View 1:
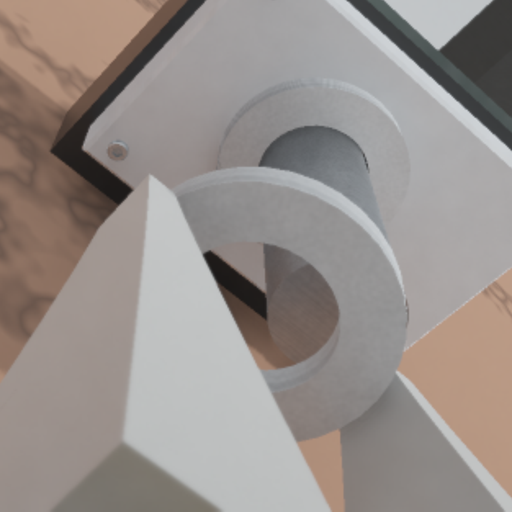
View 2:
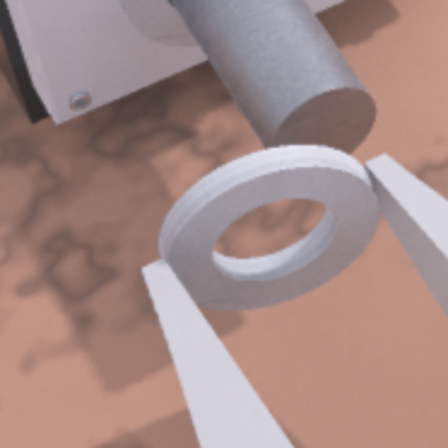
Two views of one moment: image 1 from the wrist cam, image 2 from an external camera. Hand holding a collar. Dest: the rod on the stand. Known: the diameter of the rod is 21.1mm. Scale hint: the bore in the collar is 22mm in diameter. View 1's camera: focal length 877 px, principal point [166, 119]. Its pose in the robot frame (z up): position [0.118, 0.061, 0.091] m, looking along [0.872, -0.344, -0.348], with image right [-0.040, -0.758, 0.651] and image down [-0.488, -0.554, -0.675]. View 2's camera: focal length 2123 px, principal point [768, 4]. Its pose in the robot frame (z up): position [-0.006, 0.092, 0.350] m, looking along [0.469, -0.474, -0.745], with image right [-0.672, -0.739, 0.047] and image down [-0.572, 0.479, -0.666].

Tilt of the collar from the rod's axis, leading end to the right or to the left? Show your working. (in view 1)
Leading end at [257, 299]
10 mm back along its center line: [249, 339]
If it were straight, that would be at [259, 346]
The difference has a component of 8.6 px to the left
At about 8.15 px/mm, that's 8.6 / 8.15 = 1.1 mm
Its tail end leans asin(1.1 / 10) = 6° that way, so its leading end points to the right
Final answer: Right
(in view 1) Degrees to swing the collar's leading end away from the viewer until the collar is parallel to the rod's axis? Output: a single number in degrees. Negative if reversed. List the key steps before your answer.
Leading end at [257, 299]
10 mm back along its center line: [249, 339]
If it were straight, that would be at [259, 346]
The difference has a component of 7.2 px toward the viewer
At about 6.65 px/mm, that's 7.2 / 6.65 = 1.1 mm
Its tail end leans asin(1.1 / 10) = 6° that way, so its leading end points away from the viewer
Final answer: -6
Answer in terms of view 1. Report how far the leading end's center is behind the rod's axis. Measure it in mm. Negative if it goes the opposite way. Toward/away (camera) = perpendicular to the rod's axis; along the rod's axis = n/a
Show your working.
View 1: leading end at [257, 299], rod at [337, 317]
View 2: leading end at [266, 217], rod at [324, 131]
Let g be the gap along the axis, d the offset away from view 1's camera, and s the offset to the right in view 1
s ≈ -10.9 mm
In view 1 it looks -3.8 mm out along the axis: 0.6 g + 0.8 d + 0.05 s = -3.8
In view 2 it looks 7.2 mm out along the axis: 0.8 g + 0.49 d - 0.34 s = 7.2
Solving: g = 12.7 mm, d = -13.6 mm
Final answer: -13.6
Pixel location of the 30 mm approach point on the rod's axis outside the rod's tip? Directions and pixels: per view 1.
[364, 470]
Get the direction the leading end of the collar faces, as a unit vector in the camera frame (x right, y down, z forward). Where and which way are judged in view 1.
[0.19, -0.31, 0.93]
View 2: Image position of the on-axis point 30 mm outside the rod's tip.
[400, 245]
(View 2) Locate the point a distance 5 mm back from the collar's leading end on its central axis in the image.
[274, 239]
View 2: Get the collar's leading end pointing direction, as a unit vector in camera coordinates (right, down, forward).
[-0.43, -0.69, 0.58]
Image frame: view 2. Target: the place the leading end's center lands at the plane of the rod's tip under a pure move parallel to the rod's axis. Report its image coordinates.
[236, 170]
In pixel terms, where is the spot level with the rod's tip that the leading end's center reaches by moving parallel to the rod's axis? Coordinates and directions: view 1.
[255, 249]
